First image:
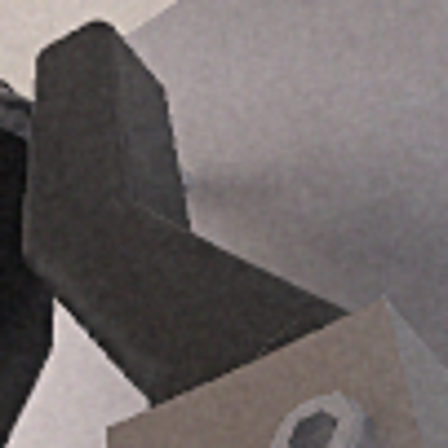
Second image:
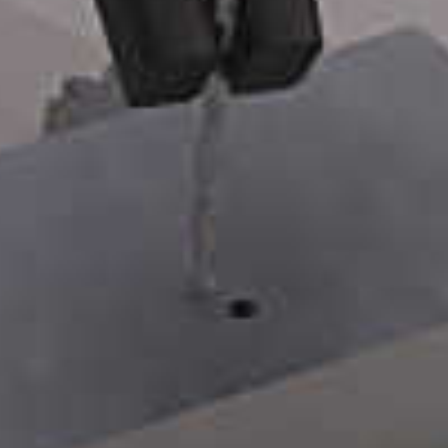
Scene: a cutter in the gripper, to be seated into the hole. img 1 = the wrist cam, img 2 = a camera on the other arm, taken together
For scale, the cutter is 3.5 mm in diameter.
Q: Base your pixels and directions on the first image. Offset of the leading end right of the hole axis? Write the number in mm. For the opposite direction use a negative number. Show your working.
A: Leading end at (183, 185), hole at (139, 154)
Gap along the axis ≈ 0.3 mm
Pushed straight in, it lands at (184, 185)
Its miss has a component of 44.0 px right
Scale that way ≈ 8.46 px/mm
Offset = 44.0 / 8.46 = 5.2 mm
=> 5.2

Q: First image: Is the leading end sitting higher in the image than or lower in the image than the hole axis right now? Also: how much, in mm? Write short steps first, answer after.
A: Leading end at (183, 185), hole at (139, 154)
Gap along the axis ≈ 0.3 mm
Pushed straight in, it lands at (184, 185)
Its miss has a component of 35.6 px down in the image
Scale that way ≈ 8.36 px/mm
Offset = 35.6 / 8.36 = 4.3 mm
=> lower, 4.3 mm
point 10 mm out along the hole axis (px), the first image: (107, 134)
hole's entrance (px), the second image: (243, 309)
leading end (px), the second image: (198, 286)
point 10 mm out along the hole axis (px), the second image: (241, 234)
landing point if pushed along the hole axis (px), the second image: (198, 288)
